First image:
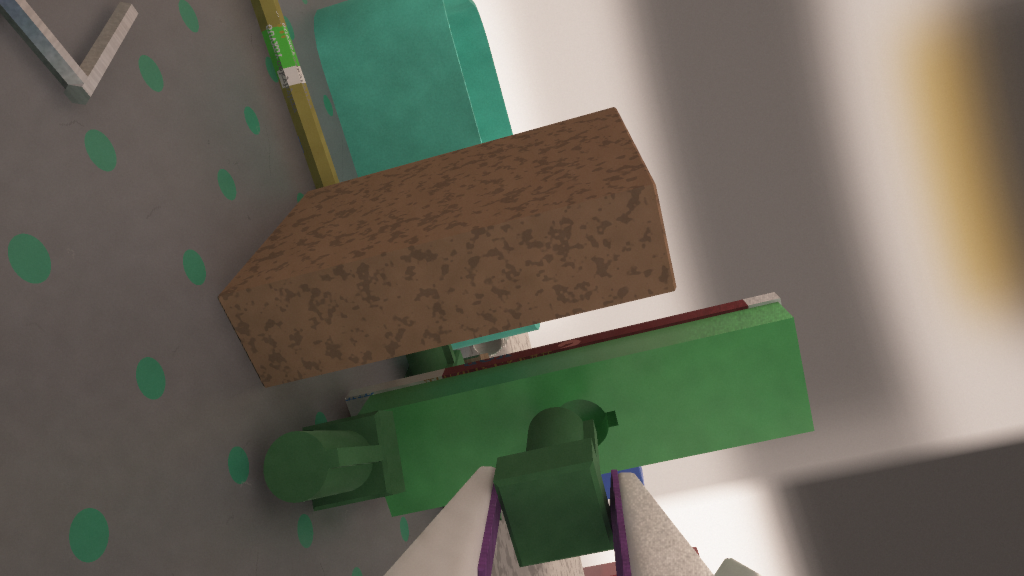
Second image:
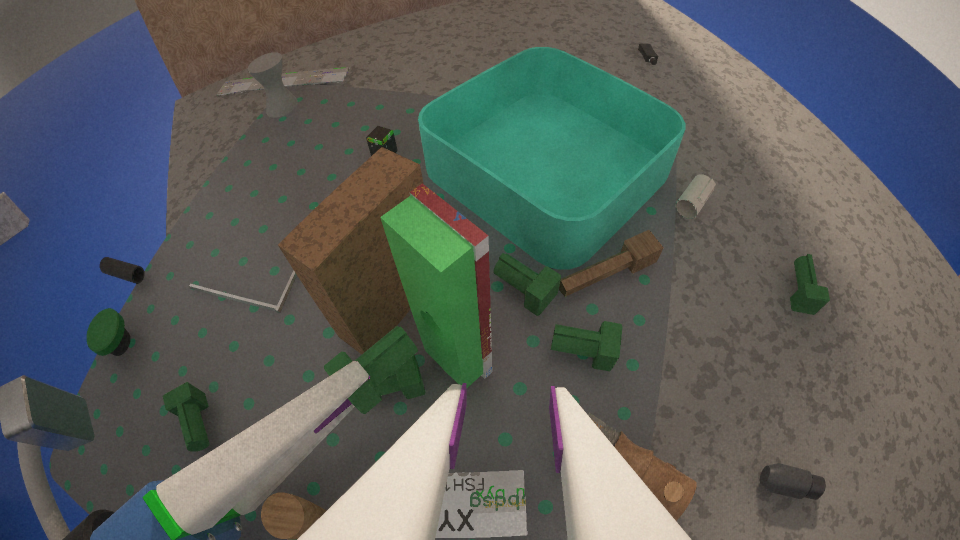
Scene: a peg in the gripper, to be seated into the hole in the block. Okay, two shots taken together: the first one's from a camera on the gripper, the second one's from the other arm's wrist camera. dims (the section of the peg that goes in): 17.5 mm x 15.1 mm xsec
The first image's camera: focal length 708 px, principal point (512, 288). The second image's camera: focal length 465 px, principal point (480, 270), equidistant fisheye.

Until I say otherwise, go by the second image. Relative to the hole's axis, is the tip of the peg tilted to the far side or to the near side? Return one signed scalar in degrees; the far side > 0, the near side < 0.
0
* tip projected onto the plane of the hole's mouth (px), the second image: (426, 322)
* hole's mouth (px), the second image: (431, 324)
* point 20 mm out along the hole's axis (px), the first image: (581, 462)
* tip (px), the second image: (407, 338)
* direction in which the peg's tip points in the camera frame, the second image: [0.72, -0.60, 0.36]
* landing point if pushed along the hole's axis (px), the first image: (557, 414)
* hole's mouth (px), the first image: (580, 425)
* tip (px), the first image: (557, 433)
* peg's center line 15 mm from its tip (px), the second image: (382, 359)
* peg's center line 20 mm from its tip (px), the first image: (556, 473)
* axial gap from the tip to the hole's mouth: 11.7 mm
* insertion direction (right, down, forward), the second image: [0.72, -0.60, 0.36]
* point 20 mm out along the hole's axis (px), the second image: (397, 353)
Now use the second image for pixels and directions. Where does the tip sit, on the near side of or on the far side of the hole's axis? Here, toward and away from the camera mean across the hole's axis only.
far side
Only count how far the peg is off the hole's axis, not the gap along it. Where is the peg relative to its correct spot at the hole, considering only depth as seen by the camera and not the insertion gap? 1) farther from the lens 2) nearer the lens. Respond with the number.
1
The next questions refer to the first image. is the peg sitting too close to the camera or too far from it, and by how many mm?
too close to the camera, 3.4 mm
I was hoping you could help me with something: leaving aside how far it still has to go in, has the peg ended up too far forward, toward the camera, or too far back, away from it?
forward
